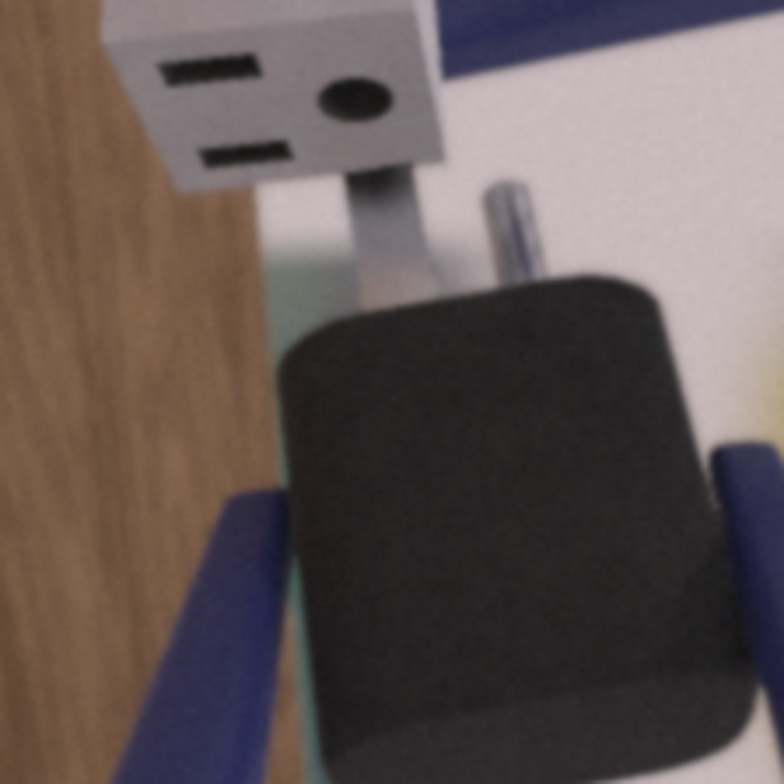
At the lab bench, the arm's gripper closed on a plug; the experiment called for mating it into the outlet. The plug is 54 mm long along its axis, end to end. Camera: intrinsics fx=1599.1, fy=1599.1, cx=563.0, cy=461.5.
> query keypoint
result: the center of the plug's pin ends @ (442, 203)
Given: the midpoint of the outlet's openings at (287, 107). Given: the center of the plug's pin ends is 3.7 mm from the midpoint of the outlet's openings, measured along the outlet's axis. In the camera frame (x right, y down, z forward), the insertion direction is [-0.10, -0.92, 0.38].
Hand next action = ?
Tilt the plug's tail end 5 deg to the left and 8 deg away from the viewer, pivoting on its tip. Move the plug 13 mm to the left and 11 mm toward the viewer. Then guide it straight in.
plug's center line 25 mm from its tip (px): (486, 431)
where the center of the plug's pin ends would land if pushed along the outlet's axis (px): (440, 169)
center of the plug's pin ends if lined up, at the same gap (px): (289, 144)
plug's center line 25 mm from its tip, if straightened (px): (462, 452)
